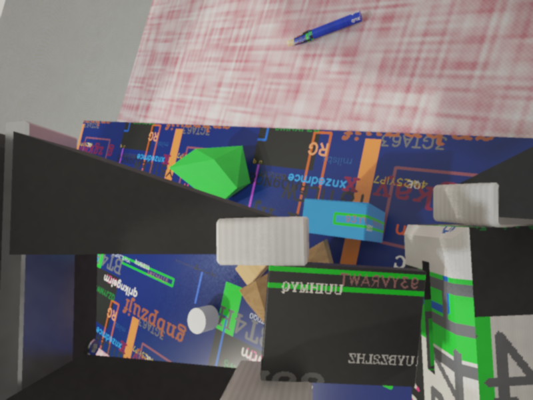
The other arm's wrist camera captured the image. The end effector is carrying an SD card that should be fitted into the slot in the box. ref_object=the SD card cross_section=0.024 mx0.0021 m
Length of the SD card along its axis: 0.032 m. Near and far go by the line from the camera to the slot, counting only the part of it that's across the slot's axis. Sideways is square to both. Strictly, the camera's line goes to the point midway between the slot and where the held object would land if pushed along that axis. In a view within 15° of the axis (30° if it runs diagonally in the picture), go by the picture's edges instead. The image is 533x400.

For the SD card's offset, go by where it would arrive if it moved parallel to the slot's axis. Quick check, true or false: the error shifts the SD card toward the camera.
True
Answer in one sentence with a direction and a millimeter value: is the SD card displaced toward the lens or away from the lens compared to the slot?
It is displaced 6 mm toward the lens.
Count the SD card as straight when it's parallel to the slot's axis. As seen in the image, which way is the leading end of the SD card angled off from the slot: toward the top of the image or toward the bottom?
bottom
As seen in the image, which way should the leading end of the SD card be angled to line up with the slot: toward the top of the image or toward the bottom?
top
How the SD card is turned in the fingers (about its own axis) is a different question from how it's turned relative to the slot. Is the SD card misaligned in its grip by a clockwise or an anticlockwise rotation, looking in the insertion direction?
Clockwise
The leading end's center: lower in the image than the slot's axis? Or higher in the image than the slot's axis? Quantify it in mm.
2 mm lower
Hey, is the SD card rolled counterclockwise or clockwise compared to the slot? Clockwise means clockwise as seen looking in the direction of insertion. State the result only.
Clockwise
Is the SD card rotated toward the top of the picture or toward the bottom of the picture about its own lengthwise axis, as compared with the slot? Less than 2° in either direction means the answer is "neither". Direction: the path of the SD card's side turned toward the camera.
Down
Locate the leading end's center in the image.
(418, 327)
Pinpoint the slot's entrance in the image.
(428, 316)
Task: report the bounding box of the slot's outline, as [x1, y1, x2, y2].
[422, 260, 435, 375]
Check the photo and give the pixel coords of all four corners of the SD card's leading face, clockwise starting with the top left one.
(421, 268), (426, 271), (415, 387), (410, 380)
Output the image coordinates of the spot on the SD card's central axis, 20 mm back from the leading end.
(323, 322)
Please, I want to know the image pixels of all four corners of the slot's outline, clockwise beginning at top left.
(422, 260), (429, 262), (435, 375), (427, 368)
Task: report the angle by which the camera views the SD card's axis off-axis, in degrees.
61
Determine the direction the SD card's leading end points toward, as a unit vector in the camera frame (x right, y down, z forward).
[1.00, 0.07, 0.05]
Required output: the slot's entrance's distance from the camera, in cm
8.3 cm
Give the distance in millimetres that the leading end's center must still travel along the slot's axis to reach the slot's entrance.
6 mm
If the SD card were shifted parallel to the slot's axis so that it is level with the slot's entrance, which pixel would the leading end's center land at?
(445, 326)
